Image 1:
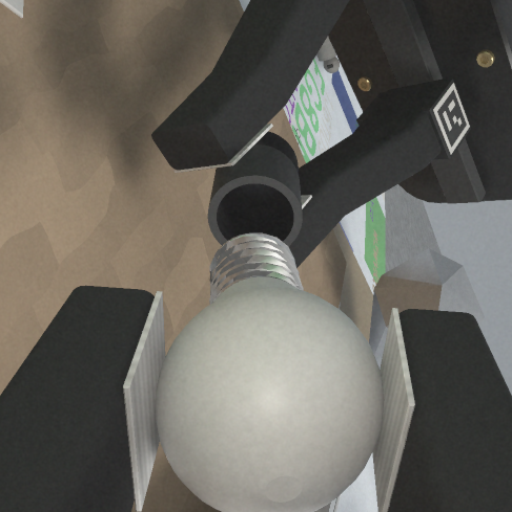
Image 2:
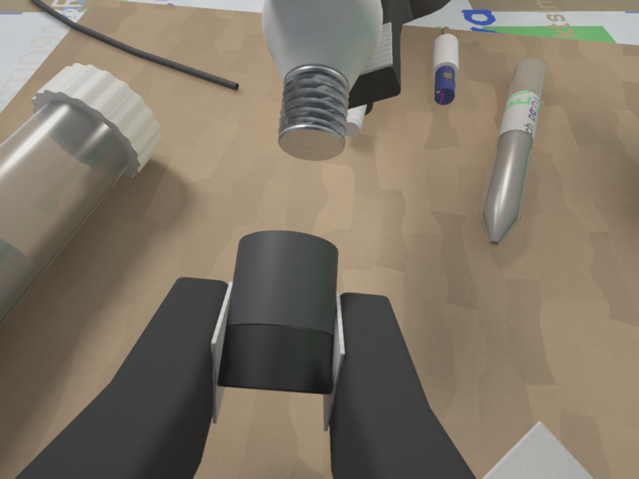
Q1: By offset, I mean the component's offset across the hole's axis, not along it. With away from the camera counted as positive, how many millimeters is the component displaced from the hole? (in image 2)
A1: -1.4 mm
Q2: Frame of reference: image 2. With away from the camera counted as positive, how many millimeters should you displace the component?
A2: 1.4 mm
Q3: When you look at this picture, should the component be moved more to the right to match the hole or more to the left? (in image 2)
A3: left
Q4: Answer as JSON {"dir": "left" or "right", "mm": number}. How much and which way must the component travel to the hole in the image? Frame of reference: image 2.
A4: {"dir": "left", "mm": 2.4}
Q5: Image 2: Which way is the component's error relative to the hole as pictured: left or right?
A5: Right
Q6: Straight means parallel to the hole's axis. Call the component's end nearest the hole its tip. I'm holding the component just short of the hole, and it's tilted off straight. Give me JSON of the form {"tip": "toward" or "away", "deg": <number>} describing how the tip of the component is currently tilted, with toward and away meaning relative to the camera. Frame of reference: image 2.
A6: {"tip": "away", "deg": 6}
